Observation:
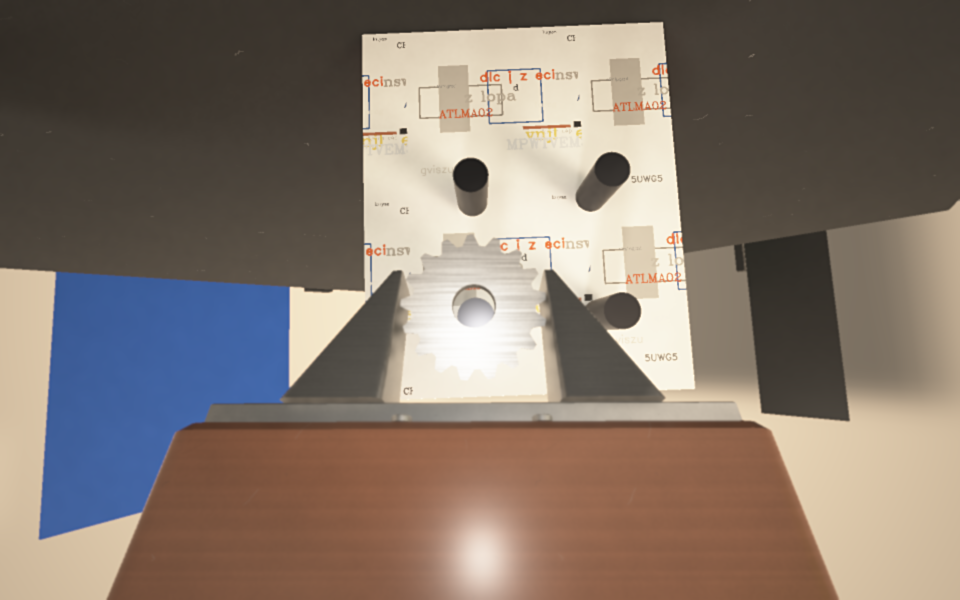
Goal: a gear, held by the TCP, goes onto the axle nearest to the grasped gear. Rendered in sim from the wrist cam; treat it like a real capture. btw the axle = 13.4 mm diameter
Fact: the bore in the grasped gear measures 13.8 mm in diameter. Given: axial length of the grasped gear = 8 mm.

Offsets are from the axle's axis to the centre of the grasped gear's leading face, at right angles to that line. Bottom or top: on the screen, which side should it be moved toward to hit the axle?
bottom

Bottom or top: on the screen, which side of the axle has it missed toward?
top

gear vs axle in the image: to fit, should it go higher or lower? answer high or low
low
